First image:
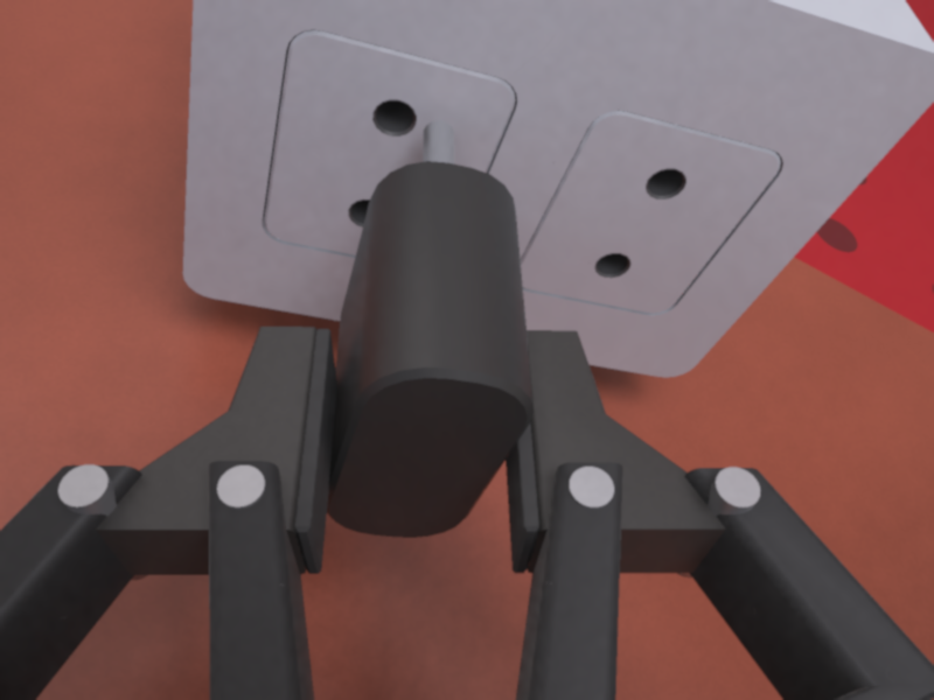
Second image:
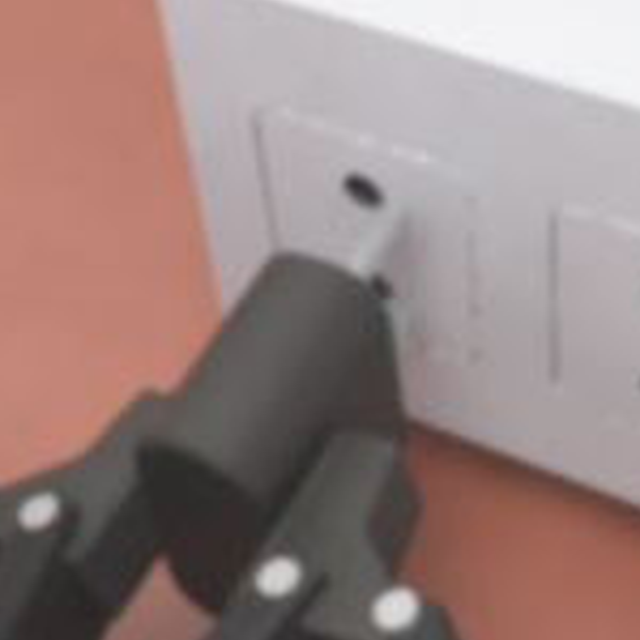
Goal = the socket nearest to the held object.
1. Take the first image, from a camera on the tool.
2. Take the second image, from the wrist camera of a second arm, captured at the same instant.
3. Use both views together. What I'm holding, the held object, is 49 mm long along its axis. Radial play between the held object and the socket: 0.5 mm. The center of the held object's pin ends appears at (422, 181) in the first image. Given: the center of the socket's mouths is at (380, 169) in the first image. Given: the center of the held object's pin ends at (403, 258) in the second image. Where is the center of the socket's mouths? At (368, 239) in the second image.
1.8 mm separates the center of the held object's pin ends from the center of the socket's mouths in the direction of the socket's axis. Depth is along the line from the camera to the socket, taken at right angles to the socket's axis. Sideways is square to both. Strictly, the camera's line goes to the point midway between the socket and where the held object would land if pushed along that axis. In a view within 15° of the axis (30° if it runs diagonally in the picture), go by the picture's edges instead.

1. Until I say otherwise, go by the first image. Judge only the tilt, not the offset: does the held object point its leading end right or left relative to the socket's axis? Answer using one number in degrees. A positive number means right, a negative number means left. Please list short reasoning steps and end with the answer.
Leading end at (422, 181)
30 mm back along its center line: (420, 338)
If it were straight, that would be at (419, 336)
The difference has a component of 1.7 px right
At about 7.83 px/mm, that's 1.7 / 7.83 = 0.2 mm
Its rear end leans asin(0.2 / 30) = 0° that way
So: 0
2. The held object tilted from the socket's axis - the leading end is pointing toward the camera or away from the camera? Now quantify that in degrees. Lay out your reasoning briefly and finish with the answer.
If it were straight, the held object would be seen about 40° from end-on
It's seen about 41° from end-on
Its rear end leans 41 - 40 = 1° away from the camera, so its leading end points toward the camera
So: 1° toward
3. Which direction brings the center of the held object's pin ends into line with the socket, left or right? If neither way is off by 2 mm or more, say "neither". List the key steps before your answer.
Leading end at (422, 181), socket at (380, 169)
Gap along the axis ≈ 1.8 mm
Pushed straight in, it lands at (422, 173)
Its miss has a component of 42.6 px right
Scale that way ≈ 6.62 px/mm
Offset = 42.6 / 6.62 = 6.4 mm
So: Left
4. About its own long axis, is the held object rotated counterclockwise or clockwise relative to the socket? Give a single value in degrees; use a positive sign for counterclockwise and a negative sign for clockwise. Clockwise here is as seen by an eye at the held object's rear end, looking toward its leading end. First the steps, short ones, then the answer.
Across its leading end, its midline runs from (409, 178) to (436, 183)
Matched to the socket, that would run from (409, 178) to (436, 184)
So it's rolled about 1° counterclockwise
So: 1
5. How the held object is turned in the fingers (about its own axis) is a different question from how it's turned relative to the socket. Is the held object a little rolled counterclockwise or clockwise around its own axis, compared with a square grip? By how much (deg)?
13° clockwise
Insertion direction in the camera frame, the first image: [-0.02, -0.79, 0.61]
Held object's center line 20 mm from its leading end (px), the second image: (331, 367)
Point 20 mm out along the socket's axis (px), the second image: (294, 345)
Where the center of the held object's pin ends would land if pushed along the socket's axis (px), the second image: (409, 249)
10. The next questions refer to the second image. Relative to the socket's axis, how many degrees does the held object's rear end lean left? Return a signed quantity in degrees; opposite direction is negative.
-1
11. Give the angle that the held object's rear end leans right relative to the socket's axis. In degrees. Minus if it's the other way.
1
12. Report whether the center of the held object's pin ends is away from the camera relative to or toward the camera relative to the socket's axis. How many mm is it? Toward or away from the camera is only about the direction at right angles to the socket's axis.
3.7 mm toward
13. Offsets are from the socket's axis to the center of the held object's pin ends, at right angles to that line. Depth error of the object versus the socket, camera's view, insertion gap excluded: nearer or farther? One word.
nearer
